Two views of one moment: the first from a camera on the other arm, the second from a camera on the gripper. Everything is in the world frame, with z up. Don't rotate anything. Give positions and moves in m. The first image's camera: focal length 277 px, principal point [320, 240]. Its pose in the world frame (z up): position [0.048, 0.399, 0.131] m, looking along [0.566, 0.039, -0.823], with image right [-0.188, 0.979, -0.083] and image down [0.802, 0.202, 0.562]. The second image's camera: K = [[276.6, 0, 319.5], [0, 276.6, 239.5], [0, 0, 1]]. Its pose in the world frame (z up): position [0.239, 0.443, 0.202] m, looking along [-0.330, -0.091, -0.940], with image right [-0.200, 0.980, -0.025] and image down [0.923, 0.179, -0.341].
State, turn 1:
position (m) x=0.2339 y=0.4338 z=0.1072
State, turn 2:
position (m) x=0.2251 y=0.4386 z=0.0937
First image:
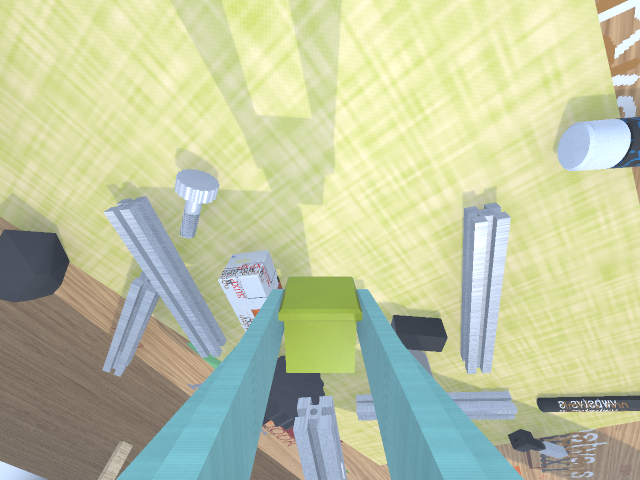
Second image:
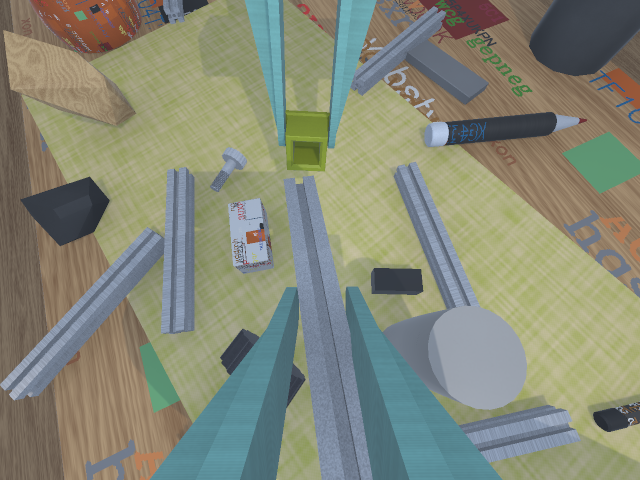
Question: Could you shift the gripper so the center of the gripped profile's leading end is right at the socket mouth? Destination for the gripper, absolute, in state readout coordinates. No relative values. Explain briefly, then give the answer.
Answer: Now at x=0.2251 y=0.4386 z=0.0937
Move by x=-0.0278 y=-0.0034 z=-0.0096
x: 0.2251 - 0.0278 = 0.1973
y: 0.4386 - 0.0034 = 0.4352
z: 0.0937 - 0.0096 = 0.0841
Final answer: x=0.1973 y=0.4352 z=0.0841
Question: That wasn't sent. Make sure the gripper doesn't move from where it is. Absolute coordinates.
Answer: x=0.2251 y=0.4386 z=0.0937
